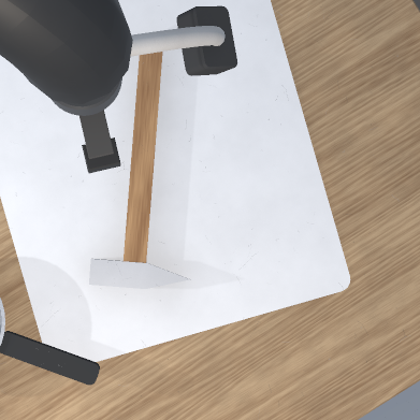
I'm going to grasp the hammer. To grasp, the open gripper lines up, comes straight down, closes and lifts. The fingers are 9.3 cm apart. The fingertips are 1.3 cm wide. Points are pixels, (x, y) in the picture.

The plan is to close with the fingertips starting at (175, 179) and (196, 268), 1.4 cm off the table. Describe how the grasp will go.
The fingers miss it, and close on air.
